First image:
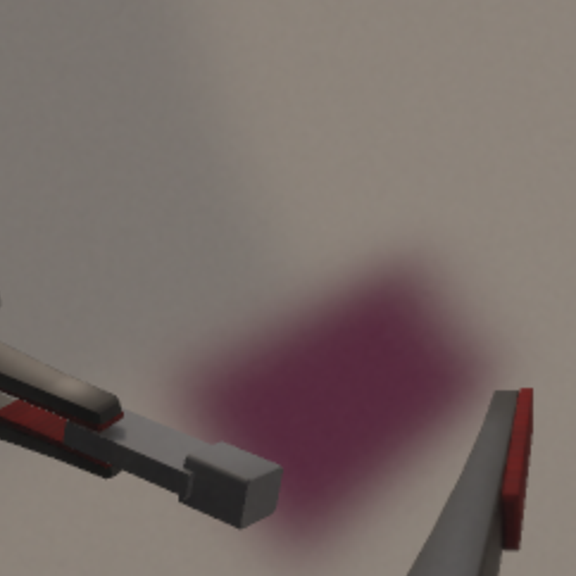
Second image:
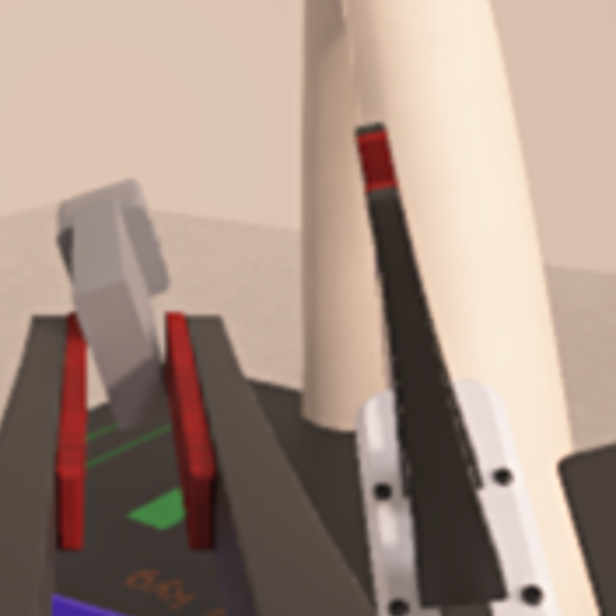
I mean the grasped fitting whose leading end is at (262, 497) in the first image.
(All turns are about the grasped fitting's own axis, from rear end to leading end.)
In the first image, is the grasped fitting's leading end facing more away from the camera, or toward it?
Toward

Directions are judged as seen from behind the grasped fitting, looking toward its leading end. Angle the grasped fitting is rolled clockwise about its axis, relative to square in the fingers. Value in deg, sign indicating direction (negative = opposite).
-19.1

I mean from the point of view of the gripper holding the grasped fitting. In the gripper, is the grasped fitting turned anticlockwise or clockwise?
Anticlockwise

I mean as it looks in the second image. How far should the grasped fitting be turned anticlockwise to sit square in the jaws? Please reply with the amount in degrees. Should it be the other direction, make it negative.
-19.1
